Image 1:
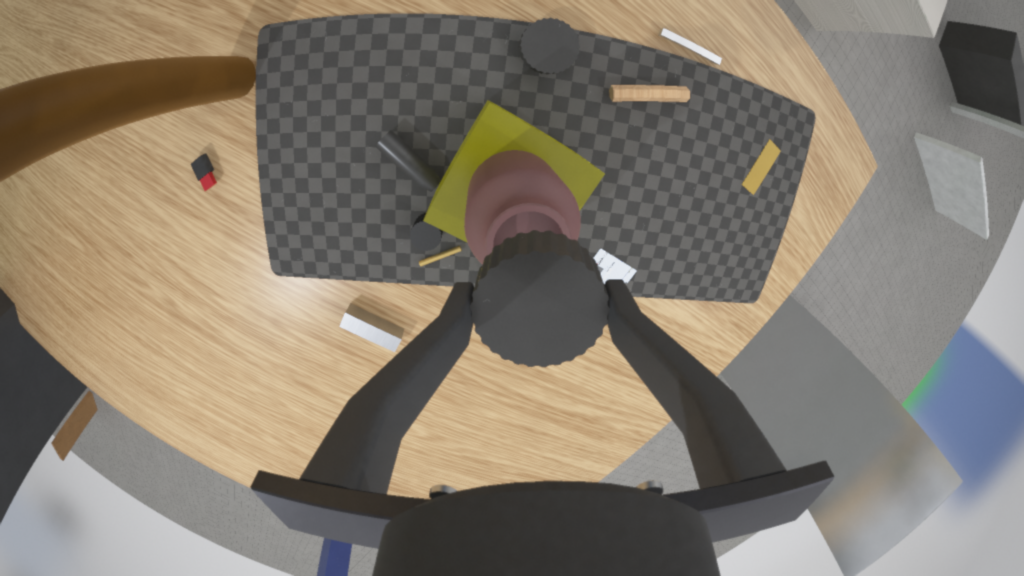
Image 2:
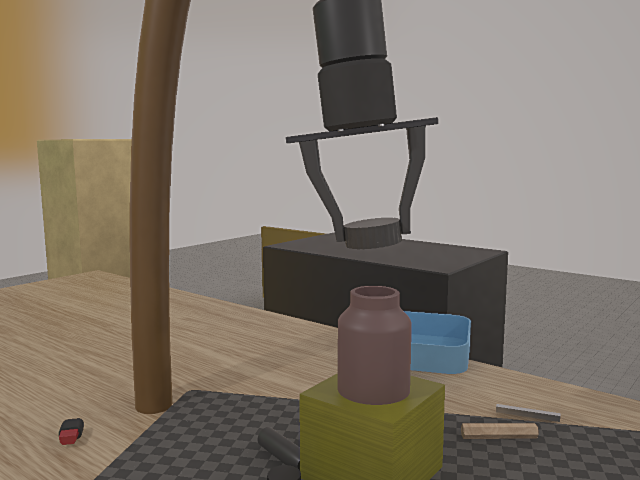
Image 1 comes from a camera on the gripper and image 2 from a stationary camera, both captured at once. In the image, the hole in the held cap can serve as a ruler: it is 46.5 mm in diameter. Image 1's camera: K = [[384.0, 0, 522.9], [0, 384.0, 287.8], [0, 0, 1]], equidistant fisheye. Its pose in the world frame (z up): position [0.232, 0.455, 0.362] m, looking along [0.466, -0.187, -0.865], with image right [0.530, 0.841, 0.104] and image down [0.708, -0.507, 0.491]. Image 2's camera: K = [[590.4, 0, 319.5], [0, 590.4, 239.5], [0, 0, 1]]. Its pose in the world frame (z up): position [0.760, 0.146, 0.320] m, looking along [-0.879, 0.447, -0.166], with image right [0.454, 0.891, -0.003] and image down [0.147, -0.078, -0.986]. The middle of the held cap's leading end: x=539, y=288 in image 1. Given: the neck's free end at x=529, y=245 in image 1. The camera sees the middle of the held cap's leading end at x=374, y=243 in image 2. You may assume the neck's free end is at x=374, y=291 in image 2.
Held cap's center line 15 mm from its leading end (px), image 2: x=372, y=227
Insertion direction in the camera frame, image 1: [-0.10, -0.49, 0.87]
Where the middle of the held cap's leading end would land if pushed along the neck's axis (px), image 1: x=526, y=245
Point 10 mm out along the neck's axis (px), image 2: x=374, y=280
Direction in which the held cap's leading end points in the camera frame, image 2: [0.13, 0.98, 0.16]
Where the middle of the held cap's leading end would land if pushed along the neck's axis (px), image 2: x=373, y=291

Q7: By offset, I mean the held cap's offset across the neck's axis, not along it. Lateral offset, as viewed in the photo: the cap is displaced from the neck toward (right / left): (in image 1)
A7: Left

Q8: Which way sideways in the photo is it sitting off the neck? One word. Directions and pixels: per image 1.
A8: left
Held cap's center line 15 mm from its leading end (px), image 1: x=539, y=308

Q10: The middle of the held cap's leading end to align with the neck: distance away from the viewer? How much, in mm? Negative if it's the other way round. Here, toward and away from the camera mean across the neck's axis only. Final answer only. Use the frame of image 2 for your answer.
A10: -0.3
